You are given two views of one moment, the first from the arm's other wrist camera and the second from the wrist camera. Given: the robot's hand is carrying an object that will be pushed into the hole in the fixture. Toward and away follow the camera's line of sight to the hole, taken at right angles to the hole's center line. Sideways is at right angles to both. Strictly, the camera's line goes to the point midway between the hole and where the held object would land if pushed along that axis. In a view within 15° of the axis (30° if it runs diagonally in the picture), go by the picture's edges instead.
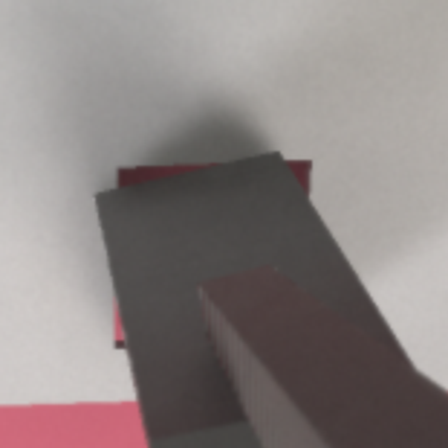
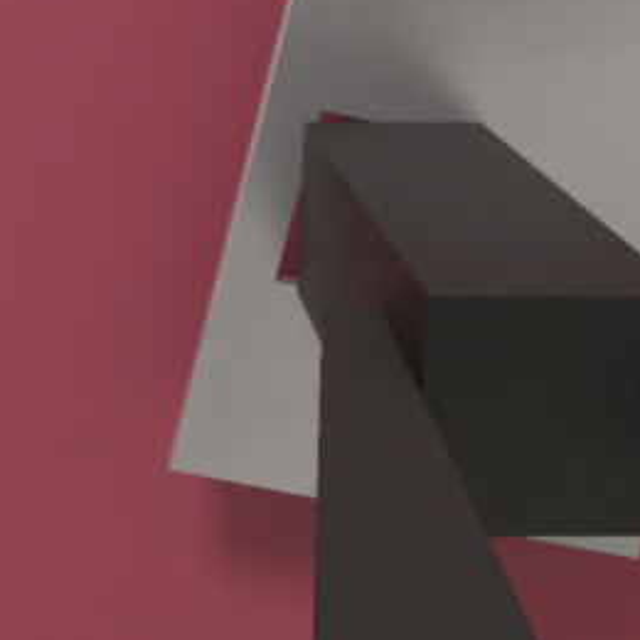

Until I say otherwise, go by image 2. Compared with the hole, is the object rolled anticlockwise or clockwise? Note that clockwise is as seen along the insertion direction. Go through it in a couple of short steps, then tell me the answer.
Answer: Across its tip, its midline runs from (300, 208) to (473, 207)
Matched to the hole, that would run from (302, 190) to (470, 225)
So it's rolled about 12° anticlockwise
=> Anticlockwise

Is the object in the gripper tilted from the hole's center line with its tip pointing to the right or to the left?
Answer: Left

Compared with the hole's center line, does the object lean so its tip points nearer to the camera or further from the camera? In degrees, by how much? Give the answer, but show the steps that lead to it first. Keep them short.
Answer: If it were straight, the object would be seen about 20° from end-on
It's seen about 18° from end-on
Its rear end leans 20 - 18 = 2° nearer to the camera, so its tip points further from the camera
=> Further, 2°

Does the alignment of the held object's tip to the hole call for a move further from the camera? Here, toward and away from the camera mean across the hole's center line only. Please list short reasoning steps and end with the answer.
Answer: Image 2: tip at (386, 207), hole at (384, 215)
Image 1: tip at (201, 259), hole at (210, 256)
Let g be the gap along the axis, d the offset away from image 2's camera, and s the offset to the right in image 2
s ≈ 0.9 mm
In image 2 it looks -0.7 mm out along the axis: 0.34 g + 0.94 d - 0.01 s = -0.7
In image 1 it looks -0.3 mm out along the axis: 0.34 g - 0.27 d - 0.9 s = -0.3
Solving: g = 0.7 mm, d = -1.0 mm
=> Yes
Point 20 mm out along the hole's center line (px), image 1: (236, 304)
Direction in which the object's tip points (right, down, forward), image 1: [0.08, -0.41, 0.91]
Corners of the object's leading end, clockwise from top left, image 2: (304, 122), (480, 121), (466, 290), (296, 291)
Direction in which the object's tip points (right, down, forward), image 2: [-0.01, -0.33, 0.94]
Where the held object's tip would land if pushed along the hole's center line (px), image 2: (386, 206)
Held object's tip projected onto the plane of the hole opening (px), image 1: (200, 257)
